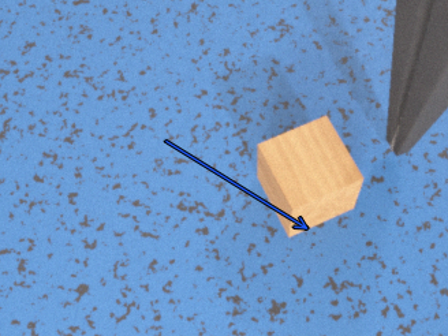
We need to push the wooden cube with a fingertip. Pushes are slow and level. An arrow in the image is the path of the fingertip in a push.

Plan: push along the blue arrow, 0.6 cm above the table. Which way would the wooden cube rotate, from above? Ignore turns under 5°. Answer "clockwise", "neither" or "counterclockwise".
counterclockwise
